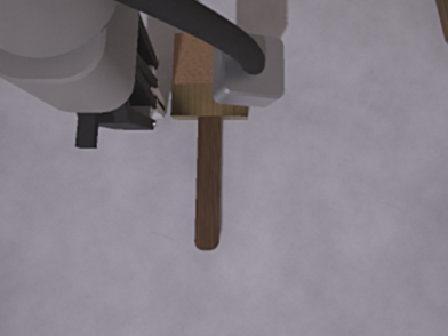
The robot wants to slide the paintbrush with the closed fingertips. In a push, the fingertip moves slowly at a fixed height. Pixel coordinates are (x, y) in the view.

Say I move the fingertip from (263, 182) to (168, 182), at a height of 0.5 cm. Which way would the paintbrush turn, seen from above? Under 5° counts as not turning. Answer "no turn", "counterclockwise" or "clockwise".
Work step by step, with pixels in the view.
In the view, it goes mostly left.
The center of mass is at (210, 110).
The push's line passes below the center of mass.
Pushing left, below the center of mass, turns it clockwise.
Answer: clockwise
